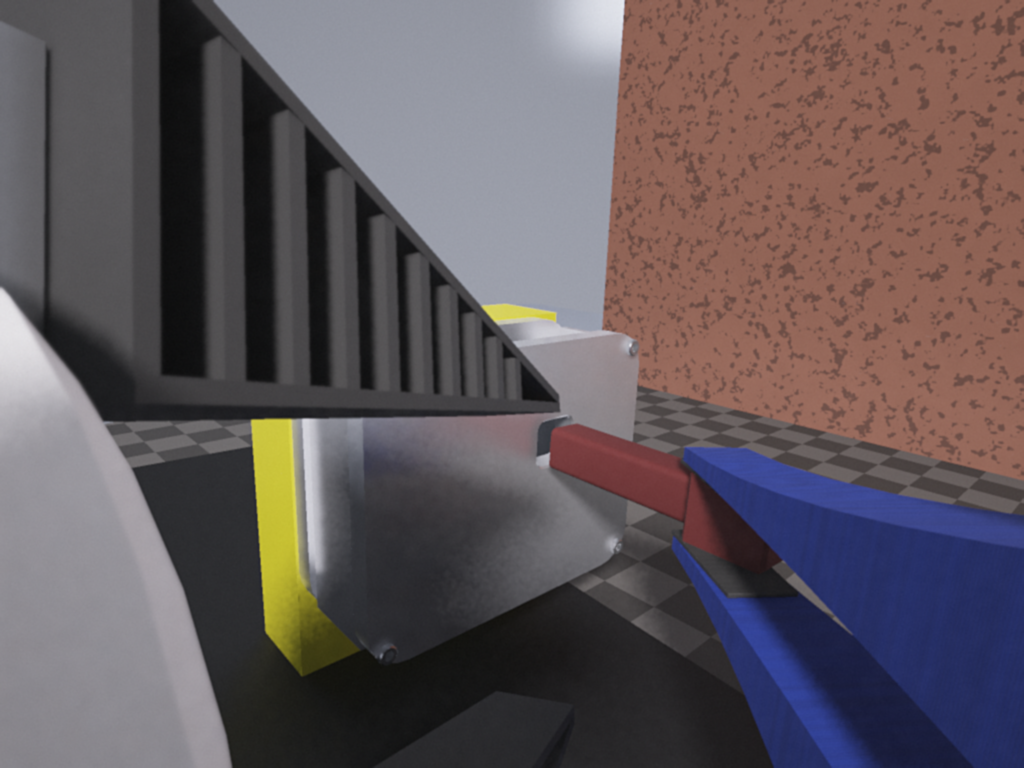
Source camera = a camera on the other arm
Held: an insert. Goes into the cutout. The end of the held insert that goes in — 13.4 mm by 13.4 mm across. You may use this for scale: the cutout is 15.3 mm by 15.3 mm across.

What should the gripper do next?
Roll the insert 3° counterclockwise, as seen from its tail end. Then push it straight in.
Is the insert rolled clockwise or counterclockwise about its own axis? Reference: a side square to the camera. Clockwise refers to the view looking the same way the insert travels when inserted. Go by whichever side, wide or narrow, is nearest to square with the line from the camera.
counterclockwise
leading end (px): [564, 445]
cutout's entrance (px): [555, 441]
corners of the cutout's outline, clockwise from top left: [539, 423], [572, 415], [570, 458], [537, 469]
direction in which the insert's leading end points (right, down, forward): [-0.67, -0.20, 0.72]
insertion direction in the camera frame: [-0.67, -0.20, 0.72]
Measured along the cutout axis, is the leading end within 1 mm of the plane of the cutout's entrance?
no
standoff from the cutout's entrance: 4.3 mm
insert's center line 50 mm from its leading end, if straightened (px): [701, 496]
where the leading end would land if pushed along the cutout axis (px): [555, 441]
